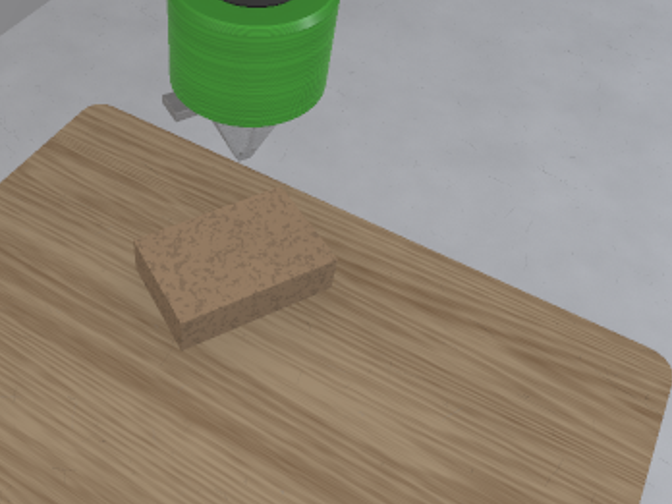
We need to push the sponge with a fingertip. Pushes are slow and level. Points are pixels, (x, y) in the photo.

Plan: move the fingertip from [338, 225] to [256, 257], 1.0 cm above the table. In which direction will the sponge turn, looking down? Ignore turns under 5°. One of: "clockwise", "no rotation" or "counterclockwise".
no rotation
